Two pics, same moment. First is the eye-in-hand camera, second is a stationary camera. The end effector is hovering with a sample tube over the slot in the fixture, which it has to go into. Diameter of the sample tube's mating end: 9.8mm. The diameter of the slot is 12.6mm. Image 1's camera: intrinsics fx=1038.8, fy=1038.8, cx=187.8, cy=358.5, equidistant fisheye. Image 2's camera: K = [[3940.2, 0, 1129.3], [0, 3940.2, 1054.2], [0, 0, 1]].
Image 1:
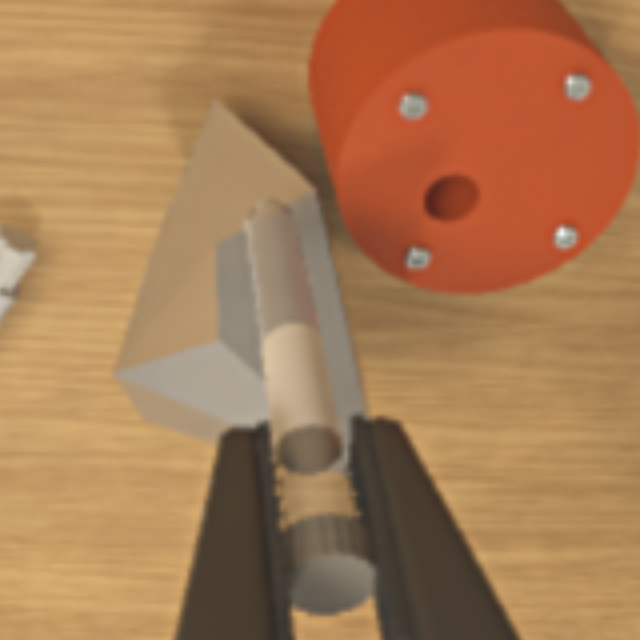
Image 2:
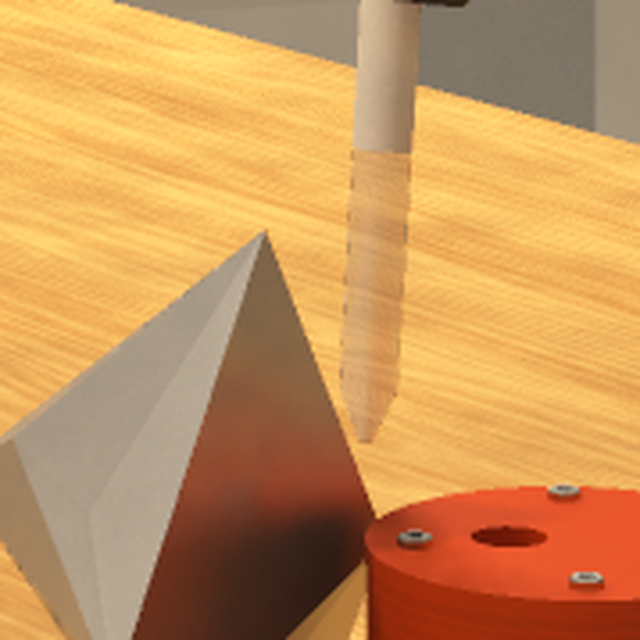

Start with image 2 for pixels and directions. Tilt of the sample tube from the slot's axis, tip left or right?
Left
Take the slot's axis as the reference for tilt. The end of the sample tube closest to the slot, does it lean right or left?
It leans left.
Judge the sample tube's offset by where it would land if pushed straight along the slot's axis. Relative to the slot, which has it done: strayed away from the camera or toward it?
away
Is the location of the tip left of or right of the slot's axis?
Left
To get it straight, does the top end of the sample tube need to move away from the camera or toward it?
Toward
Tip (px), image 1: (267, 202)
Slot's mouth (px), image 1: (451, 198)
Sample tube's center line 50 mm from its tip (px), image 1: (293, 352)
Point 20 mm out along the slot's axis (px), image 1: (475, 256)
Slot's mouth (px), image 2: (509, 536)
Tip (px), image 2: (365, 440)
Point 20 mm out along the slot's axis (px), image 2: (509, 417)
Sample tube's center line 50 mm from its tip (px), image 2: (382, 142)
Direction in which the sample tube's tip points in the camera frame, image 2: [-0.12, 0.95, 0.29]
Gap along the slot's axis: 7.1 mm
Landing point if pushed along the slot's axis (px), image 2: (365, 480)
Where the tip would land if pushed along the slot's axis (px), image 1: (264, 182)
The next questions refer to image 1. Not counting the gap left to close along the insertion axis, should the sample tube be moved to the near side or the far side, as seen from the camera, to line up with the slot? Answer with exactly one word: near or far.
far
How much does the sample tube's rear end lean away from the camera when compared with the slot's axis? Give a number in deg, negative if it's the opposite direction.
-7
